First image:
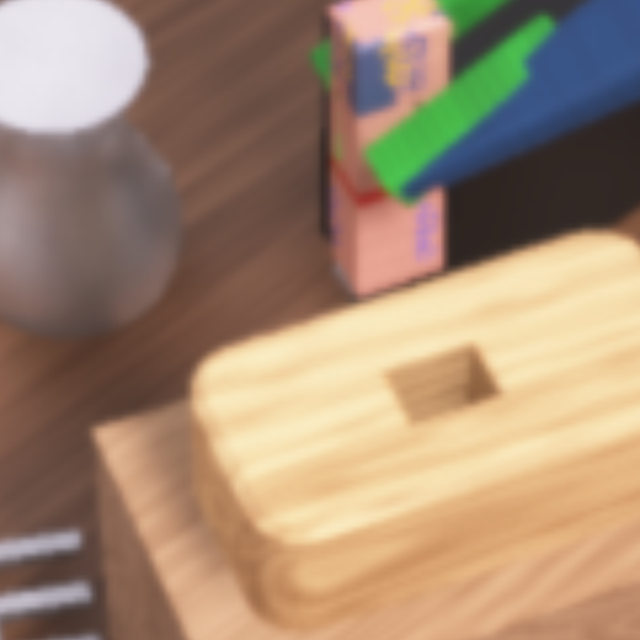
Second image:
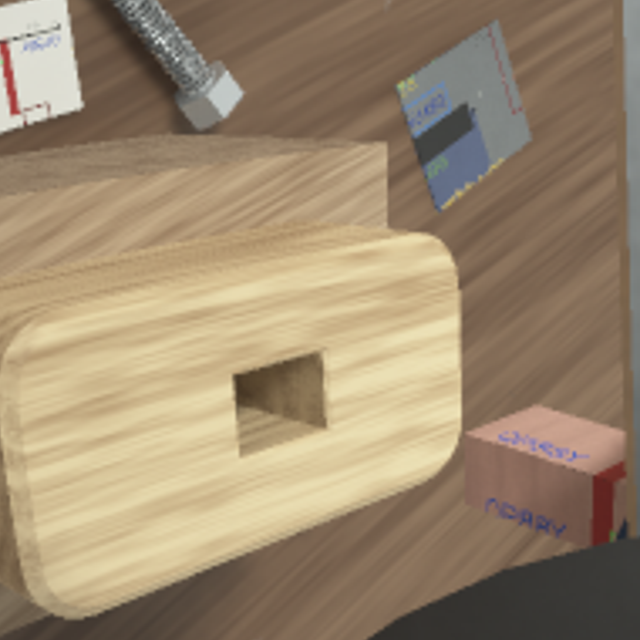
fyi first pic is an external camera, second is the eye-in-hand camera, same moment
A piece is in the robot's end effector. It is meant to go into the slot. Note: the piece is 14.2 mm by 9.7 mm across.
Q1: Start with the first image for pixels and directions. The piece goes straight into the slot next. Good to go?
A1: Not yet. Tilt the piece's tail end 3° towards the camera, pivoting on its tip. Shift the piece 10.0 mm right and 1.4 mm away from the camera. Then slide it straight in.
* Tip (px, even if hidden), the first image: (387, 264)
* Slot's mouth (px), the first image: (441, 380)
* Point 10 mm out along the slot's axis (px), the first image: (444, 344)
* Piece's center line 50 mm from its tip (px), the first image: (389, 32)
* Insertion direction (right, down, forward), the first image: [-0.03, 0.54, 0.84]
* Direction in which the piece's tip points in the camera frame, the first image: [0.00, 0.59, 0.81]
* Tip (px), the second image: (496, 452)
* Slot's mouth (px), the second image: (284, 404)
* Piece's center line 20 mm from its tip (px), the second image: (620, 492)
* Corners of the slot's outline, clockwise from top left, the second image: (235, 375), (324, 351), (329, 430), (242, 459)
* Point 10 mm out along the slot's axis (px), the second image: (331, 416)
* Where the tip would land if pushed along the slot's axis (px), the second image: (334, 410)
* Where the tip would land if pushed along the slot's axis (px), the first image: (380, 383)

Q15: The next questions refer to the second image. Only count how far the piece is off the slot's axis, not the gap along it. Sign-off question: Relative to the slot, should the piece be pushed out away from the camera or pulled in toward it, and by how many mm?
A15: In toward the camera, 10.0 mm

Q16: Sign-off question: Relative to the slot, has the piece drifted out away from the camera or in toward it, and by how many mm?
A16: Out away from the camera, 10.0 mm
